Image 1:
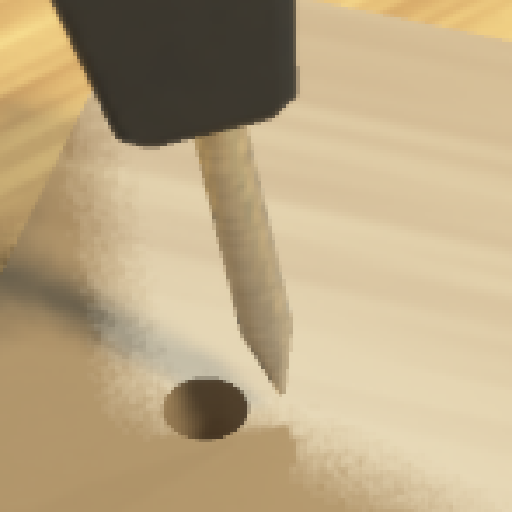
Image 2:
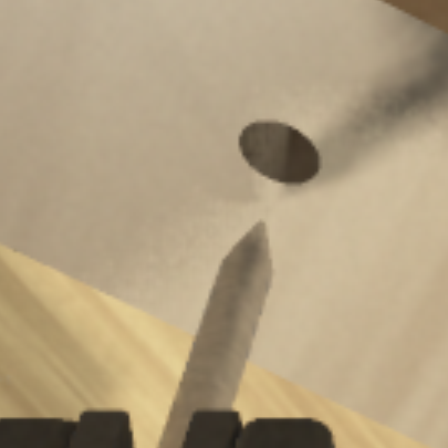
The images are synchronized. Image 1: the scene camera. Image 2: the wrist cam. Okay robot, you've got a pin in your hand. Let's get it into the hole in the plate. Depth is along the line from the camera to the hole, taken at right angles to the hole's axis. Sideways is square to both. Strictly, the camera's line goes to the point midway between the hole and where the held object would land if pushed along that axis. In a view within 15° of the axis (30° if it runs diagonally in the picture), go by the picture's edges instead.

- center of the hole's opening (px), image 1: (205, 408)
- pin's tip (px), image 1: (281, 392)
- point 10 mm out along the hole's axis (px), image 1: (204, 270)
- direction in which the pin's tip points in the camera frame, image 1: [0.21, 0.77, 0.60]
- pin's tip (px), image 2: (261, 223)
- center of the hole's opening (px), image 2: (279, 152)
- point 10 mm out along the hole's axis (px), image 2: (203, 291)
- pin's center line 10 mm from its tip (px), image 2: (222, 344)
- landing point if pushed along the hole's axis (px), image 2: (273, 202)
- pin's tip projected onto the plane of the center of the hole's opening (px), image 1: (281, 413)
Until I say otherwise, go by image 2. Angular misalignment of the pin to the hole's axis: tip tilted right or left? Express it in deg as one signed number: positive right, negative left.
-6
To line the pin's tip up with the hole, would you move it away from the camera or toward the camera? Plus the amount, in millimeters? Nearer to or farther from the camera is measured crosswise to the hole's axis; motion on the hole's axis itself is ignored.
toward, 3.8 mm
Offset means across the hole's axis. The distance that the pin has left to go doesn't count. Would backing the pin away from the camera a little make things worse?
Yes
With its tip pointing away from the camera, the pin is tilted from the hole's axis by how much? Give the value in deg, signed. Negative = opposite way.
14
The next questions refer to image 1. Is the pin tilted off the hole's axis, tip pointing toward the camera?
yes
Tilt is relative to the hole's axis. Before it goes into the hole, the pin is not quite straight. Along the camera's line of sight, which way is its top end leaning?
Away from the camera
